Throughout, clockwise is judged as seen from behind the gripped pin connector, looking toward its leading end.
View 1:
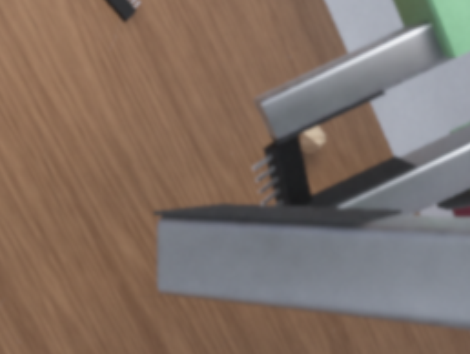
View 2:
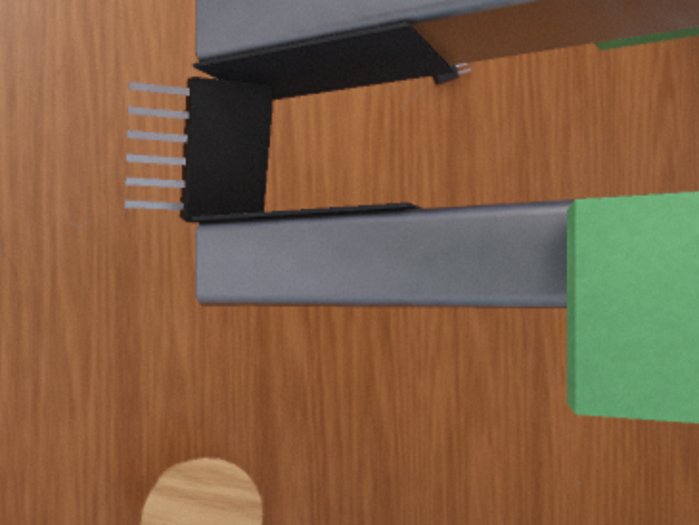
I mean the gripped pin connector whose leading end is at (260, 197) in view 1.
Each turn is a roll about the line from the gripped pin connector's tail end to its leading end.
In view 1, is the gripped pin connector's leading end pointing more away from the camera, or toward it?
Toward
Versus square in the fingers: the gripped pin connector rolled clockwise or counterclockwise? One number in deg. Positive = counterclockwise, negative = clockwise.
+14
